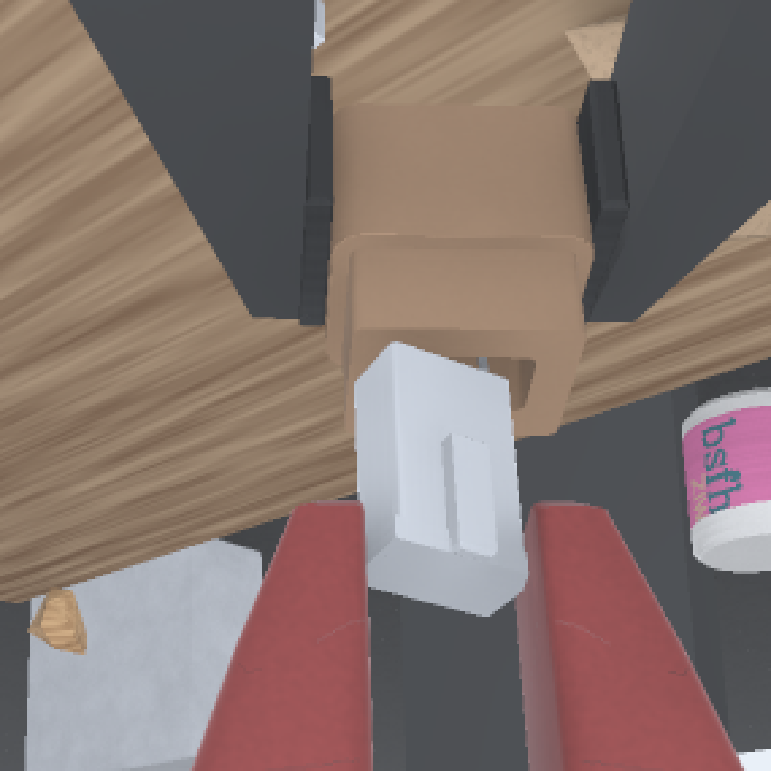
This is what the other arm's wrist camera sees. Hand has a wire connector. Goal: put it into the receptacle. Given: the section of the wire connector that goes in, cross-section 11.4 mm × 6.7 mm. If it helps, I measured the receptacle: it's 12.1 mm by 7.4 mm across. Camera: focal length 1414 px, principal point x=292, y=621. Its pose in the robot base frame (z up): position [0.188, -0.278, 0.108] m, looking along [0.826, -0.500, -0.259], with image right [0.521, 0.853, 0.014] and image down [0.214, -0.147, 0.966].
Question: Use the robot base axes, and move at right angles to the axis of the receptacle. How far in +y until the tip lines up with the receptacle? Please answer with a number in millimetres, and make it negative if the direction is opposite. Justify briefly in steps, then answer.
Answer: Move right ≈ 2.4 mm, along [0.40, 0.91, -0.02]
Move away from the camera ≈ 3.2 mm, along [0.89, -0.39, 0.23]
y: 2.4 × 0.91 + 3.2 × -0.39 = 0.9 mm
Answer: 0.9
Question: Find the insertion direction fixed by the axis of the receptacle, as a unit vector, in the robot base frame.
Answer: [0.20, -0.11, -0.97]
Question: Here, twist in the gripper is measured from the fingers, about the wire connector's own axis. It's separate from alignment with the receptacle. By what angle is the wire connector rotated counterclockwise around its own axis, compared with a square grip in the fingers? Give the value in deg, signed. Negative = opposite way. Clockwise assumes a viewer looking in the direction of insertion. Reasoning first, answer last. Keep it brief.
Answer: Across its tip, its midline runs from x=371, y=360 to x=488, y=399
Square in the fingers, that would run from x=362, y=380 to x=499, y=381
So it's rolled about 26° clockwise
Answer: -26
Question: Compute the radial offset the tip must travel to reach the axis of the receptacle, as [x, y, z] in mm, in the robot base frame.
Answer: [3.8, 0.9, 0.7]
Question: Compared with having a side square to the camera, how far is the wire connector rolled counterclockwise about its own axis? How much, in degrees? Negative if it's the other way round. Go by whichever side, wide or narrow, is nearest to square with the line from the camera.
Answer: -35
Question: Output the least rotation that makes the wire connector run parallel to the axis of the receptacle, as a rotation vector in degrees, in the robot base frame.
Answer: [0, 0, 0]
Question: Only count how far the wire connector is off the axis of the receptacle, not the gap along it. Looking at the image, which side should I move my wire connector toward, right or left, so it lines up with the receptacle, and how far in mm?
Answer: Right, 2.4 mm
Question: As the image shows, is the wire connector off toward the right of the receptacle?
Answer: No
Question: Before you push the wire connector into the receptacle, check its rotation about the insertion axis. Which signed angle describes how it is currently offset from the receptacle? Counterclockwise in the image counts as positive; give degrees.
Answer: -26°
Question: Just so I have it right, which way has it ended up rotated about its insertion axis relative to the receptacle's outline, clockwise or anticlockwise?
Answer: Clockwise
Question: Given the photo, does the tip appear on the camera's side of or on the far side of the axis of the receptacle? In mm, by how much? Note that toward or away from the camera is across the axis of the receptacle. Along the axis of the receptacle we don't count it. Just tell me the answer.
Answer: camera's side, 3.2 mm
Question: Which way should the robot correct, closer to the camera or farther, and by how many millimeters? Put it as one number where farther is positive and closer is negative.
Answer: +3.2 mm
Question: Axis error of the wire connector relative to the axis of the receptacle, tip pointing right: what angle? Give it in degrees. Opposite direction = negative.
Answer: 0
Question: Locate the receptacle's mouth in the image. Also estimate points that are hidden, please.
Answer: x=460, y=384
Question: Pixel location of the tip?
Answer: x=430, y=380
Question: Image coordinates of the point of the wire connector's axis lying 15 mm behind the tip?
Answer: x=440, y=534
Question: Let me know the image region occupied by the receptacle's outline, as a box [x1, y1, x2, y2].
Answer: [386, 356, 538, 411]
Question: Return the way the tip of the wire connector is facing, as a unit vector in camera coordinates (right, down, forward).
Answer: [-0.01, -0.88, 0.47]
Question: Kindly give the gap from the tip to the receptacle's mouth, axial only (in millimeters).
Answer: 1.8 mm
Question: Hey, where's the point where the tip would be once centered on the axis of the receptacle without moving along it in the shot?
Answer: x=461, y=401
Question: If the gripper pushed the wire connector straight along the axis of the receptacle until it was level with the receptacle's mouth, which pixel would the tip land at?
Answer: x=429, y=363
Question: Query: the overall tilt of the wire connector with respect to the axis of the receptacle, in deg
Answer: 0 deg
